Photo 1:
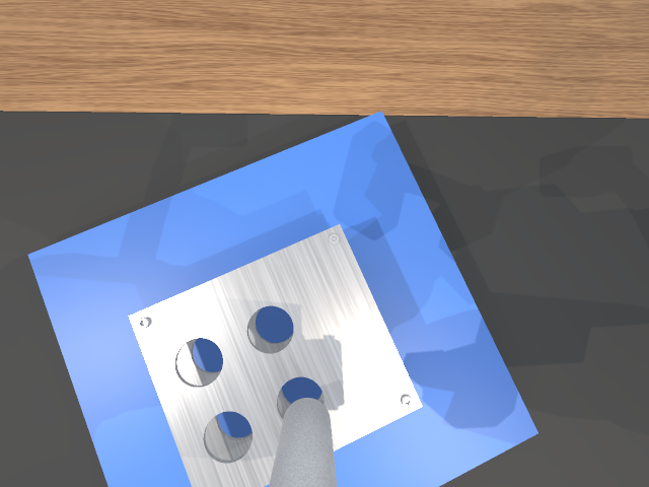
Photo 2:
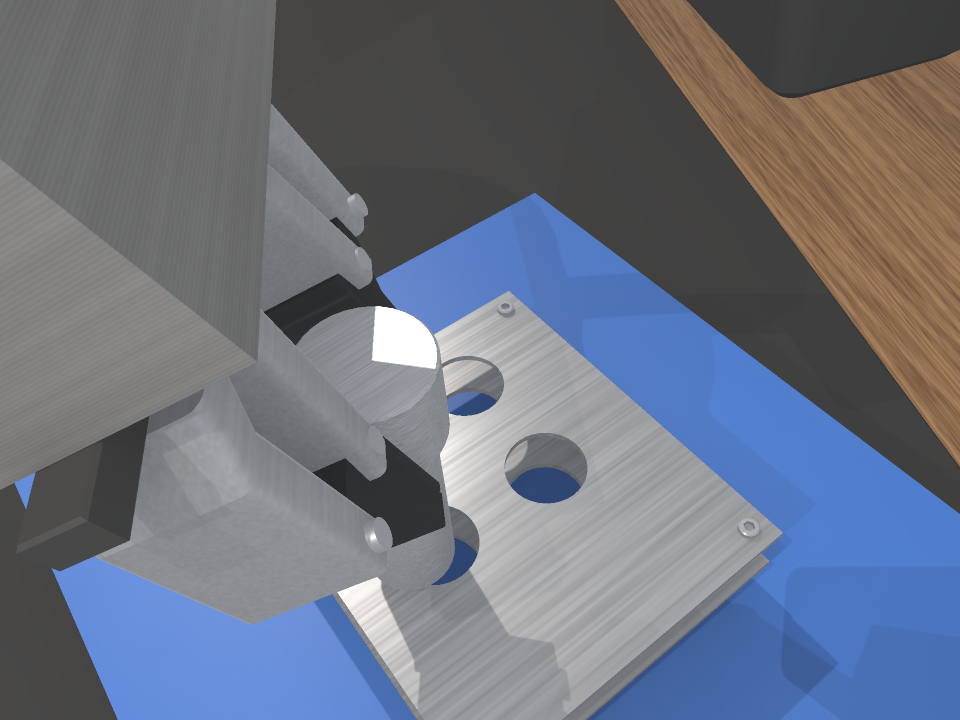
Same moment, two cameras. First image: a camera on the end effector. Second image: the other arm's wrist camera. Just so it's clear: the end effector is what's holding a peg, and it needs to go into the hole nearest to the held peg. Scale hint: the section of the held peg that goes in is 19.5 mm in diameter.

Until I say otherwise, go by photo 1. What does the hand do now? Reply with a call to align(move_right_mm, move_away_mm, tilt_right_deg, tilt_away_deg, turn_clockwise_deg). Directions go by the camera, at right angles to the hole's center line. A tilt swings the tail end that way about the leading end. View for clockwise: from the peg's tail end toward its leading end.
align(-3.3, -5.3, 0, 0, 0)
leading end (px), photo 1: (306, 422)
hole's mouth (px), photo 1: (300, 401)
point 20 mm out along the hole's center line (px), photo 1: (297, 430)
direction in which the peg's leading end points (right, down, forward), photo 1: [-0.04, 0.10, 0.99]
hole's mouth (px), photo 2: (435, 543)
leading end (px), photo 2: (411, 549)
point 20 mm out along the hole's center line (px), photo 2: (426, 499)
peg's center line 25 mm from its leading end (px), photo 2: (396, 491)
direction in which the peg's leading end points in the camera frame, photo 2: [0.06, 0.64, 0.77]
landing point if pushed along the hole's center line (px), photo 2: (414, 560)
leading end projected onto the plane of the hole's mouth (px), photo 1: (307, 415)

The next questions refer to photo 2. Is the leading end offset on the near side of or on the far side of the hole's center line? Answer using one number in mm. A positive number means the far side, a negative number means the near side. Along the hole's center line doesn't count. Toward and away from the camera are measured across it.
-3

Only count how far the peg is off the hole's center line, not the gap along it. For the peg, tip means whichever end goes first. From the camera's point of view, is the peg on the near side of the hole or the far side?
The near side.
